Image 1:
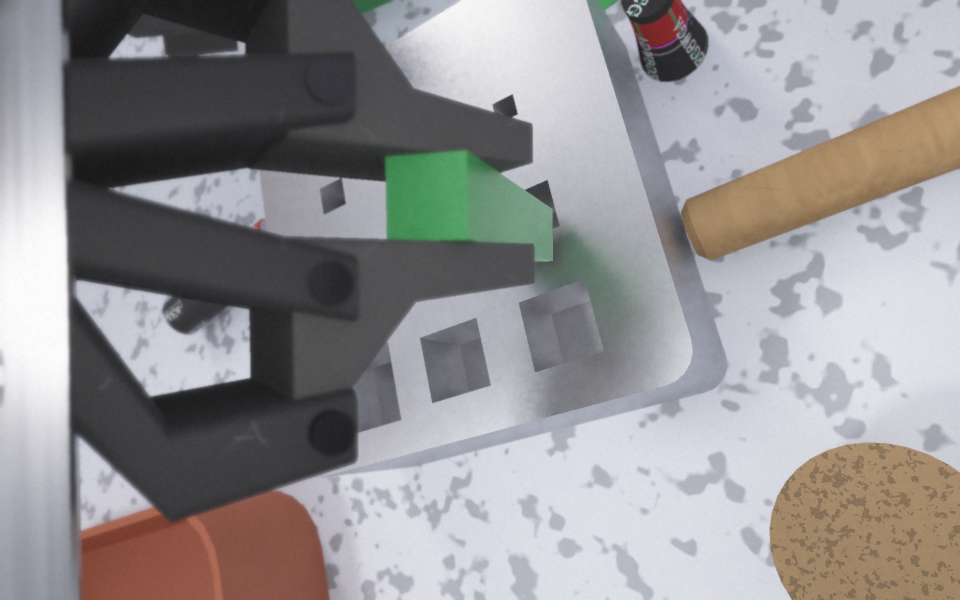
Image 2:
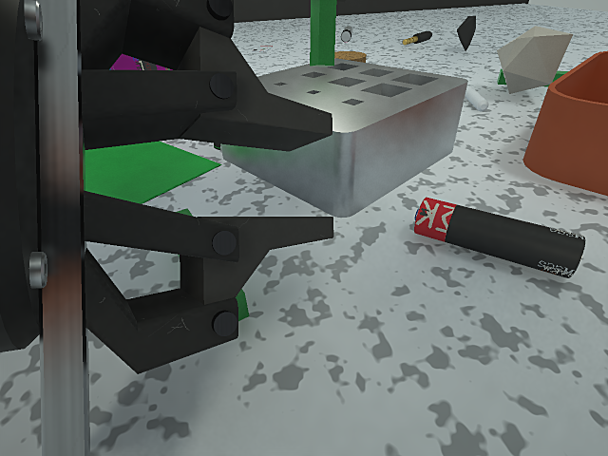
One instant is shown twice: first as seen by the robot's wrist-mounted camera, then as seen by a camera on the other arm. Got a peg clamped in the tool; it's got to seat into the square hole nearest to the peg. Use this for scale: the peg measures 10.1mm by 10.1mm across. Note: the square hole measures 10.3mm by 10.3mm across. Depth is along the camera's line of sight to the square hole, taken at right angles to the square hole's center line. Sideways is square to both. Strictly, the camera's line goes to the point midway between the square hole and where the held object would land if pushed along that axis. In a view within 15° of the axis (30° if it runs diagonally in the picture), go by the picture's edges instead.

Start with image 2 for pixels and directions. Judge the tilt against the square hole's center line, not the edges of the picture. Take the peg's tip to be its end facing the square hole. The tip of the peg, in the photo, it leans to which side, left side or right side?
left
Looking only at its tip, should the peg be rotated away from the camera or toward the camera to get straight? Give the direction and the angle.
Away from the camera, 16°
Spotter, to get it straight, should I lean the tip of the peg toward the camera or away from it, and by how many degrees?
Away from the camera, 16°
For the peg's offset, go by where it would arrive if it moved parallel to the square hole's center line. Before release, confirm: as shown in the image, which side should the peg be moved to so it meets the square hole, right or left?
Left
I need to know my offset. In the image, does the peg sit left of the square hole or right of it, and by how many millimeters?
Right of it, 4.7 mm
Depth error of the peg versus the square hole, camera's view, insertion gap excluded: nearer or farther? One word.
farther
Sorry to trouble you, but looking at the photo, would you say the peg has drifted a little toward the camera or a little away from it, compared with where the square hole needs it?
away
